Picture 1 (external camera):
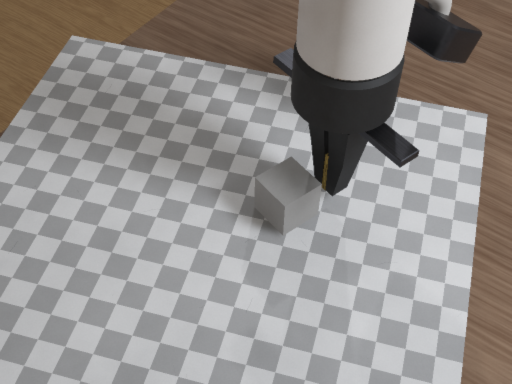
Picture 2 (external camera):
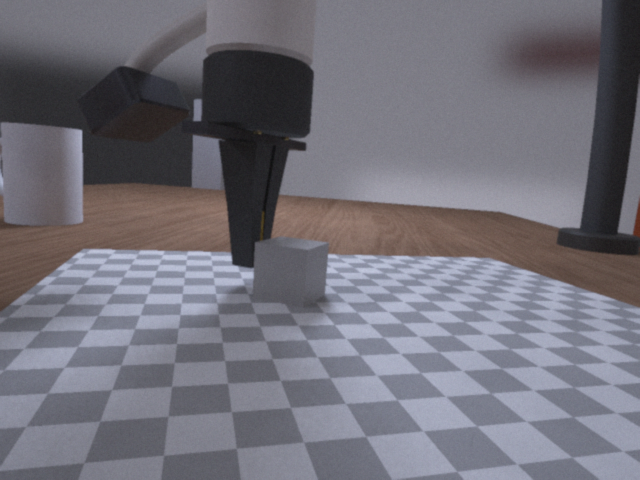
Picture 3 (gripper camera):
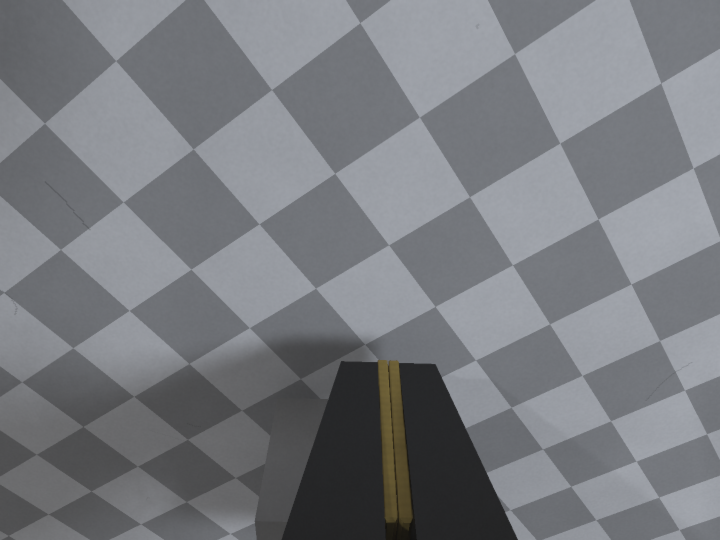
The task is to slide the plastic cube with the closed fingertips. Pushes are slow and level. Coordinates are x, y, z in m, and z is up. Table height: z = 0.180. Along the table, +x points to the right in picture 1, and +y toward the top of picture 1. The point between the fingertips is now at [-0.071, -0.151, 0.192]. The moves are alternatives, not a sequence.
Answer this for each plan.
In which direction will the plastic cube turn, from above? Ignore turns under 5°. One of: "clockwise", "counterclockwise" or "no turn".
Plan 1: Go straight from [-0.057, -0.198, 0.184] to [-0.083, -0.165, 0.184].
counterclockwise
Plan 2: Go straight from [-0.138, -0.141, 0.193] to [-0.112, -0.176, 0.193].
counterclockwise
